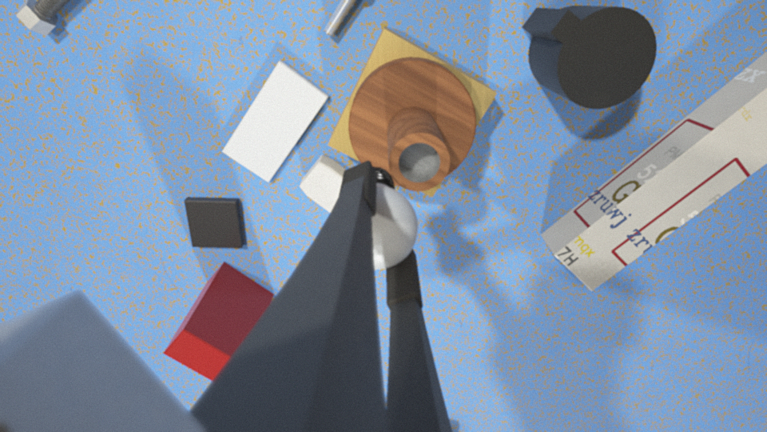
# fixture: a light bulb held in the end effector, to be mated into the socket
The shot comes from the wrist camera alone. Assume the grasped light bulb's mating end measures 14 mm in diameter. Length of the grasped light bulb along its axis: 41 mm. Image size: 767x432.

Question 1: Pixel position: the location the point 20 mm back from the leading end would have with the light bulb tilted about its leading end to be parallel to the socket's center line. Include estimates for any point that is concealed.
(373, 207)
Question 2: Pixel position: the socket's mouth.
(419, 163)
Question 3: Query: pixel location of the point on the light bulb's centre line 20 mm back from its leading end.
(375, 211)
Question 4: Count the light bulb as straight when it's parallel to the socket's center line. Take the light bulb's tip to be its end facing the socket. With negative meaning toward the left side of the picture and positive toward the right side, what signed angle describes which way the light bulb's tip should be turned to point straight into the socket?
+2°
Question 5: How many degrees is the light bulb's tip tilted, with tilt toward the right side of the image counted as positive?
-2°
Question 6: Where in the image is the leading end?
(374, 184)
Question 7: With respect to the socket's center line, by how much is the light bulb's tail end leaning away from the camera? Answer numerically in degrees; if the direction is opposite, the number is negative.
4
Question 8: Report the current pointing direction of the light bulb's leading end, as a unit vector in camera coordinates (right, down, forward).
[-0.03, -0.49, 0.87]
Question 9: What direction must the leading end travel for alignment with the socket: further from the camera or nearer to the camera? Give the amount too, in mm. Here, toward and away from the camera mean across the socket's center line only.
5 mm nearer
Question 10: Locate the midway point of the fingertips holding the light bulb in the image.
(381, 215)
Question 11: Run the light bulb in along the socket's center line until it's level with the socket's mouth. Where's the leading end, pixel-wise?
(374, 181)
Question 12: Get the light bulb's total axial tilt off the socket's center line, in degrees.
4
